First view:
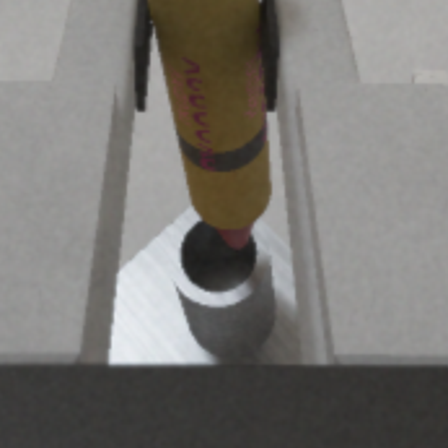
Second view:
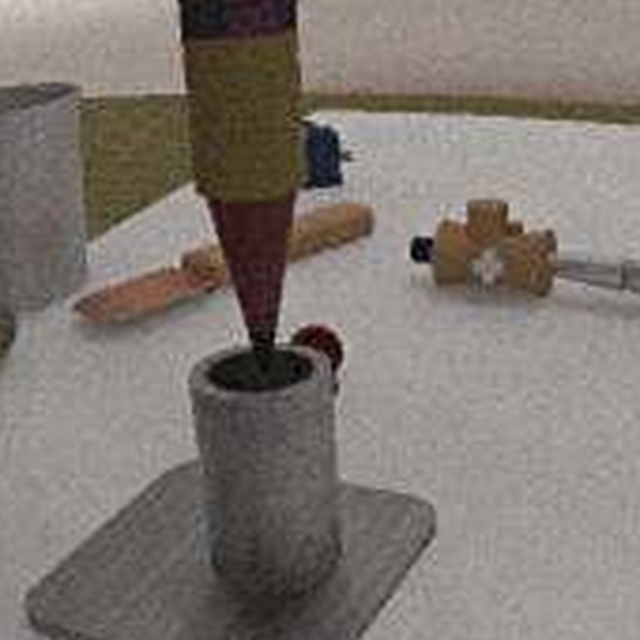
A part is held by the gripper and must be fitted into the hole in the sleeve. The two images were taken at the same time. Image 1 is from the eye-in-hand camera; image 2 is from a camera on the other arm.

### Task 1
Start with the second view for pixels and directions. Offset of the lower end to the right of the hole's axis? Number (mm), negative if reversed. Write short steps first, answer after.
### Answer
Lower end at x=265, y=370, hole at x=260, y=370
Gap along the axis ≈ 2.1 mm
Pushed straight in, it lands at x=266, y=381
Its miss has a component of 5.2 px right
Scale that way ≈ 5.7 px/mm
Offset = 5.2 / 5.7 = 0.9 mm
So: 0.9
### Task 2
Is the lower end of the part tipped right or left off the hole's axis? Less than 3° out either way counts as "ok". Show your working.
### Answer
Lower end at x=265, y=370
50 mm back along its center line: x=243, y=84
If it were straight, that would be at x=241, y=83
The difference has a component of 1.8 px right
At about 6.41 px/mm, that's 1.8 / 6.41 = 0.3 mm
Its tail end leans asin(0.3 / 50) = 0° that way
So: ok
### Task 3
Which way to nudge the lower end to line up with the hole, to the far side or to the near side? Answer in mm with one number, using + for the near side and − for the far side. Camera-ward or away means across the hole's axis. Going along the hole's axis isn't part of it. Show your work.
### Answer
The second view: lower end at x=265, y=370, hole at x=260, y=370
The first view: lower end at x=239, y=251, hole at x=218, y=252
Let g be the gap along the axis, d the offset away from the second view's camera, and s the offset to the right in the second view
s ≈ 0.9 mm
In the second view it looks -0.2 mm out along the axis: 0.92 g + 0.4 d = -0.2
In the first view it looks 5.1 mm across the axis (right is positive): -0.87 d + 0.5 s = 5.1
Solving: g = 2.1 mm, d = -5.3 mm
So: -5.3
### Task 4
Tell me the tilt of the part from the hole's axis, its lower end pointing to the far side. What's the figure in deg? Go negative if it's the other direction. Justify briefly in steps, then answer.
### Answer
If it were straight, the part would be seen about 67° from end-on
It's seen about 66° from end-on
Its tail end leans 67 - 66 = 1° to the near side, so its lower end points to the far side
So: 1
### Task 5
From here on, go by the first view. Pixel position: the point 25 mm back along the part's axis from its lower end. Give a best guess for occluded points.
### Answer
x=232, y=206
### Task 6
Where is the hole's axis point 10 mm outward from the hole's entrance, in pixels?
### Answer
x=214, y=235
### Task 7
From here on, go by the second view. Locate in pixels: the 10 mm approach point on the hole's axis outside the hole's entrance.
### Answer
x=255, y=317
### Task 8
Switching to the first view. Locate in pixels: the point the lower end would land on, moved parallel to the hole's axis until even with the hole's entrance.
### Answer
x=239, y=254
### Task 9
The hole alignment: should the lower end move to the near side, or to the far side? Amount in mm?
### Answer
1.7 mm to the far side
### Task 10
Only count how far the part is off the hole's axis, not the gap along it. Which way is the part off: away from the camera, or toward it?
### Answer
toward
